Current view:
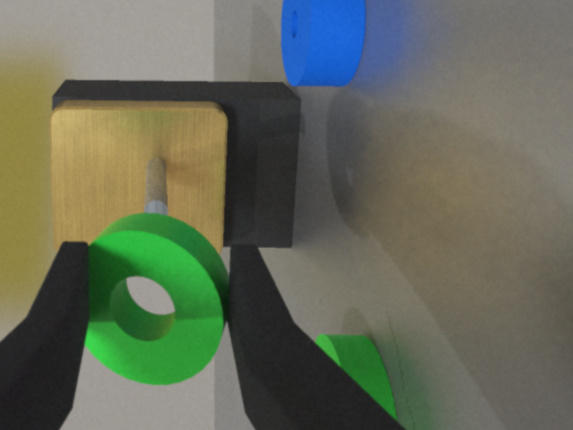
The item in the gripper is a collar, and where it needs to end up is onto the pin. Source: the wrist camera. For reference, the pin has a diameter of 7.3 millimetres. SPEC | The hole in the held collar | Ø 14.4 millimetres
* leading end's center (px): (156, 284)
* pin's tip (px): (156, 211)
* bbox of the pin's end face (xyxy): [144, 200, 167, 222]
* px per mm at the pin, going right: 3.3
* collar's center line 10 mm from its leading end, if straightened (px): (156, 311)

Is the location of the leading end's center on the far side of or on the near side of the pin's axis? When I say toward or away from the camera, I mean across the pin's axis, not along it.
near side

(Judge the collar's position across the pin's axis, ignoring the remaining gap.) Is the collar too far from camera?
No

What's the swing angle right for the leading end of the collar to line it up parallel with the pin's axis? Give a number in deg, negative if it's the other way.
-16.7

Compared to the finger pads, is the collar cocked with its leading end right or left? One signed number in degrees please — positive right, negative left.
+16.7

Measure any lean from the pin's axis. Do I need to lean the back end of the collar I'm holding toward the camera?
No.

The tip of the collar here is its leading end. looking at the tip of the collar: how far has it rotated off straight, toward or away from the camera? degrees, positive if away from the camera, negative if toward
+2.9°
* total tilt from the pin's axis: 16.9°
